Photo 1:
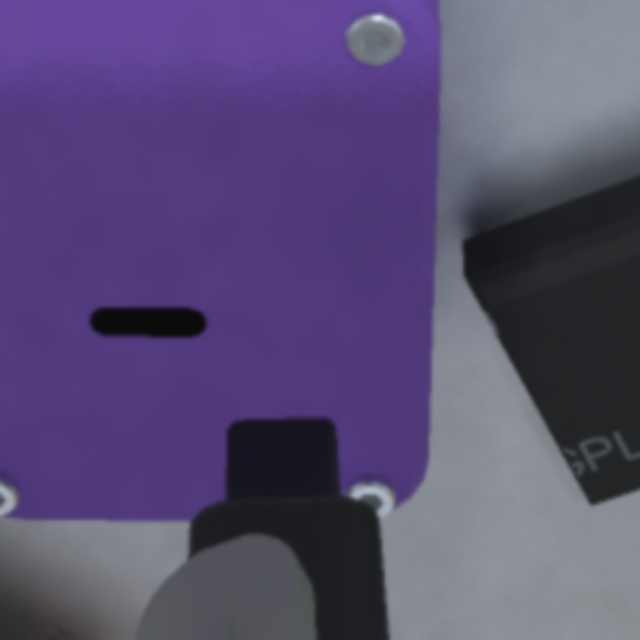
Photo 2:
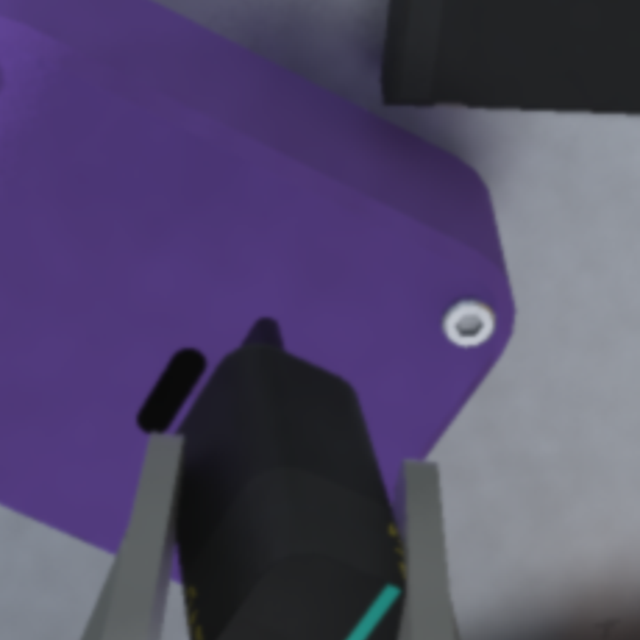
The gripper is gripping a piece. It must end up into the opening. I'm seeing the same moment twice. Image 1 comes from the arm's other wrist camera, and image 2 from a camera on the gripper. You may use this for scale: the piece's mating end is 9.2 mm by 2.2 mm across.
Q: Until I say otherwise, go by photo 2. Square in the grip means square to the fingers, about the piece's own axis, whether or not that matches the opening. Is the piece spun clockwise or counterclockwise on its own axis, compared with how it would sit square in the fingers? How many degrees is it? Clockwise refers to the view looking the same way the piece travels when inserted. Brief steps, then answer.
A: Across its tip, its midline runs from (234, 353) to (255, 363)
Square in the fingers, that would run from (233, 358) to (257, 358)
So it's rolled about 25° clockwise
So: 25° clockwise
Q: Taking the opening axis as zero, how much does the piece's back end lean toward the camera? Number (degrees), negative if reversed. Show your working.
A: Tip at (245, 358)
30 mm back along its center line: (287, 553)
If it were straight, that would be at (244, 564)
The difference has a component of 10.6 px toward the camera
At about 10.87 px/mm, that's 10.6 / 10.87 = 1.0 mm
Its back end leans asin(1.0 / 30) = 2° that way, so its tip points away from the camera
So: +2
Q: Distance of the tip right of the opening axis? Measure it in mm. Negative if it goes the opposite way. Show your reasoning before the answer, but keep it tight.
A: Tip at (245, 358), opening at (171, 391)
Gap along the axis ≈ 11.7 mm
Pushed straight in, it lands at (245, 293)
Its miss has a component of 70.9 px right
Scale that way ≈ 10.75 px/mm
Offset = 70.9 / 10.75 = 6.6 mm
So: +6.6
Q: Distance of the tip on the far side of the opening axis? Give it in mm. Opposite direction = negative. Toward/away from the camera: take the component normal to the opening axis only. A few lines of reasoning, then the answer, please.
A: Photo 2: tip at (245, 358), opening at (171, 391)
Photo 1: tip at (281, 427), opening at (148, 322)
Let g be the gap along the axis, d the offset away from photo 2's camera, and s the offset to the right in photo 2
s ≈ 6.6 mm
In photo 2 it looks -3.2 mm out along the axis: 0.52 g + 0.85 d - 0.03 s = -3.2
In photo 1 it looks 12.5 mm across the axis (right is positive): -0.79 d + 0.61 s = 12.5
Solving: g = 11.8 mm, d = -10.7 mm
So: -10.7
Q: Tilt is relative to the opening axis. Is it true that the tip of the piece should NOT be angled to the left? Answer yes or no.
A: yes
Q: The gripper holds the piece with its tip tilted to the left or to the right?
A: The tip is tilted to the left.
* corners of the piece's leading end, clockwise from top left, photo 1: (229, 419), (333, 416), (332, 434), (229, 437)
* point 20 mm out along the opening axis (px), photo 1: (117, 491)
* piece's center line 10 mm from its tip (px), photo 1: (284, 525)
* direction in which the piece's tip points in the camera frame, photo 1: [-0.08, -0.52, 0.85]
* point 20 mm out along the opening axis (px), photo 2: (163, 512)
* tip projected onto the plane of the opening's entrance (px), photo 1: (288, 333)
